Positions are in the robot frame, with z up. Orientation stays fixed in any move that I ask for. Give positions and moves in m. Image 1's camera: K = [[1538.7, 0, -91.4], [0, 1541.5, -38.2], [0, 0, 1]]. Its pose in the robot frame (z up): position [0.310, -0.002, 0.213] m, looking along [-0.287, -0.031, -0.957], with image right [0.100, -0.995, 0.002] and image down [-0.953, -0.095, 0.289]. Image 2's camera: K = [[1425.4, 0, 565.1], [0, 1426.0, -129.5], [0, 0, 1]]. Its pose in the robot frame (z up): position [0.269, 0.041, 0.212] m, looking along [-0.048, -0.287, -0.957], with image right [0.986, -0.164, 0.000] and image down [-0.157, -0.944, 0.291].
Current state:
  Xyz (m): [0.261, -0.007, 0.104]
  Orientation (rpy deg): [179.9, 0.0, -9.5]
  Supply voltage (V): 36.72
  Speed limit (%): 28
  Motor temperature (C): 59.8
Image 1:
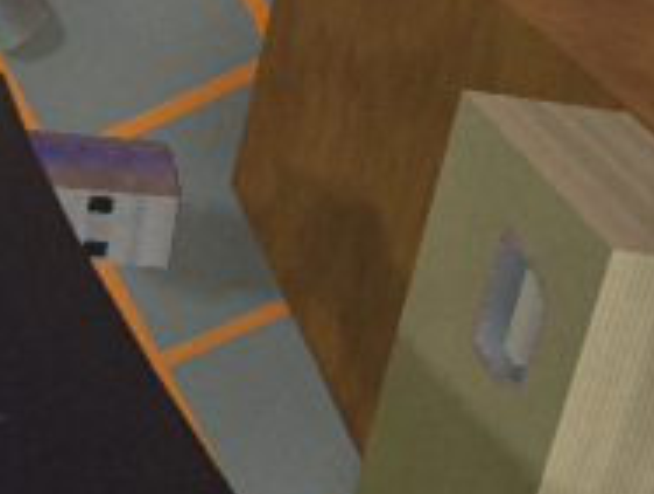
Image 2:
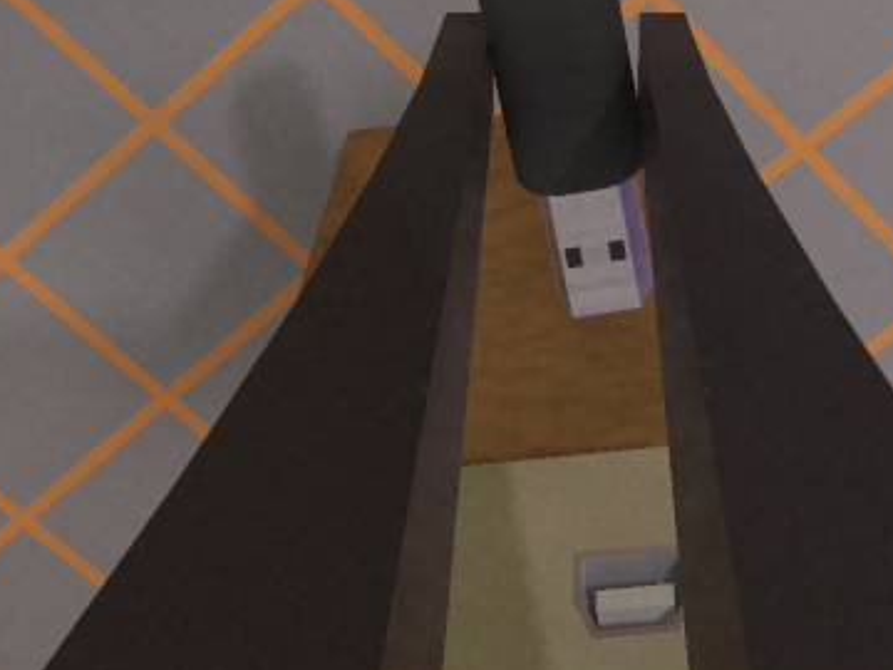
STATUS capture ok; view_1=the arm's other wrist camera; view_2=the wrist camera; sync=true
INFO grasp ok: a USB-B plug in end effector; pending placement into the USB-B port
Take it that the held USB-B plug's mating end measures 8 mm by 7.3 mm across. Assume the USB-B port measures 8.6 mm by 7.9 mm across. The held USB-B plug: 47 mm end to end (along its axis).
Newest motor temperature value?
59.8 C
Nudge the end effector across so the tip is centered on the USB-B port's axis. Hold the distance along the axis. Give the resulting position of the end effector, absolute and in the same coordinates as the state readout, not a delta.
[0.261, -0.007, 0.113]
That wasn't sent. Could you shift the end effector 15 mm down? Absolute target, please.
[0.261, -0.007, 0.089]
